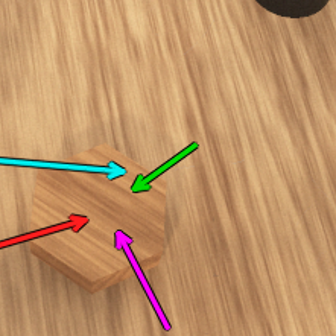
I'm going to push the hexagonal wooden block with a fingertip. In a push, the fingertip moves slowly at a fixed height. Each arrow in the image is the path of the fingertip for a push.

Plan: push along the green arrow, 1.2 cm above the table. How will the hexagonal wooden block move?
It slides along with almost no turn.
